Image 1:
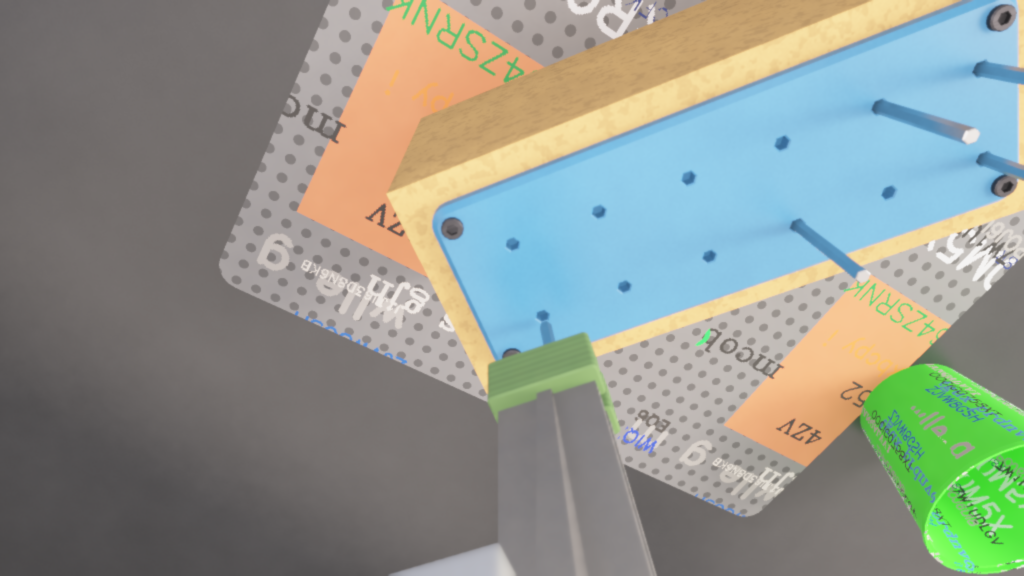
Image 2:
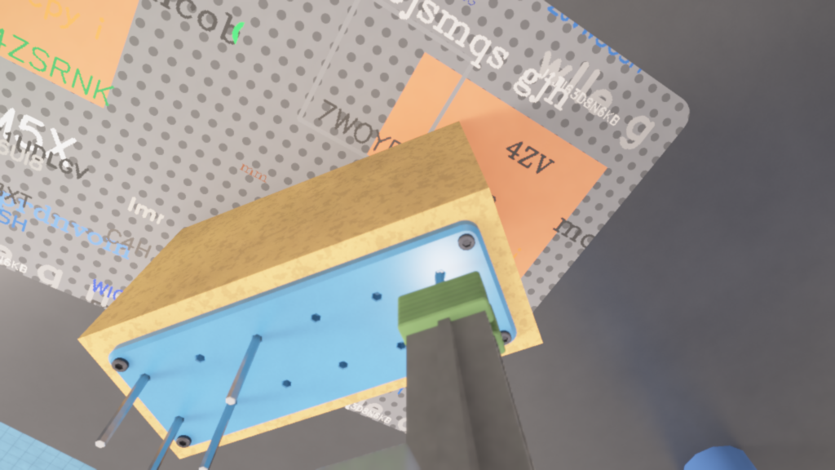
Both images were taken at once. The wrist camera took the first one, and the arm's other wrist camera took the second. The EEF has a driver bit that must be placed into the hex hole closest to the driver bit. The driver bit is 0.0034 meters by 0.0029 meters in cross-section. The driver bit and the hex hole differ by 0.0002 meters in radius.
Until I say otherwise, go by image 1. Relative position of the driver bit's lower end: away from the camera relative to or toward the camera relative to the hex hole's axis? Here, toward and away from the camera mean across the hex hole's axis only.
away
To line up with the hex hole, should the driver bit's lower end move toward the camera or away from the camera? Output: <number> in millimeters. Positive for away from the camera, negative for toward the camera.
-1.4
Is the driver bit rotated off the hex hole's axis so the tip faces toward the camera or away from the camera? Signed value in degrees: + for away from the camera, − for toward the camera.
-2
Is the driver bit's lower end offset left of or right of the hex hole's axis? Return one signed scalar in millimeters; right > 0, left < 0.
0.4
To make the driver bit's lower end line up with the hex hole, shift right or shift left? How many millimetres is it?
left, 0.4 mm
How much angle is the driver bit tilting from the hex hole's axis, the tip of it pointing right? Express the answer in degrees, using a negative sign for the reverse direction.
-1
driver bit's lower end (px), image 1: [545, 325]
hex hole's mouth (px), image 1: [542, 316]
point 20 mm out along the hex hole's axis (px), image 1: [549, 355]
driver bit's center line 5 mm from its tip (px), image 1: [547, 335]
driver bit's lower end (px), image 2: [439, 275]
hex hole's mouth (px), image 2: [440, 274]
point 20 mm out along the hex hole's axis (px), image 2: [444, 307]
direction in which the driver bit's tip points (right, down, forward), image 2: [0.00, -0.40, 0.92]
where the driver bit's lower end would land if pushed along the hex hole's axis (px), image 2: [438, 271]
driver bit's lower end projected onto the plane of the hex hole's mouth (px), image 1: [544, 320]
